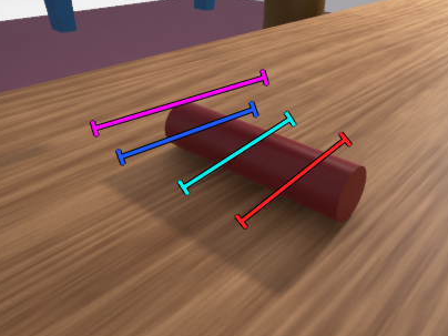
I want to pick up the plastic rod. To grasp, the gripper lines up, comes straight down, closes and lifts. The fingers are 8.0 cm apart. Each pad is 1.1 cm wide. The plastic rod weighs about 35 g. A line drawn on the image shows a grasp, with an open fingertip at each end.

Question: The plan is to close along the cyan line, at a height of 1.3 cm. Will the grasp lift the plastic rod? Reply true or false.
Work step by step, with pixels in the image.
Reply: Open fingertips: (183, 187) and (290, 118)
Way in: clear.
The fingers overlap it by 1.1 cm from their tips.
Width at the pads: 2.3 cm
Once gripped, the pads press on it about 5° from head-on.
Weight: about 35 g
Center of mass: (255, 153), 0.6 cm horizontally from the middle of where it's gripped
The pads can hold that.
Answer: true
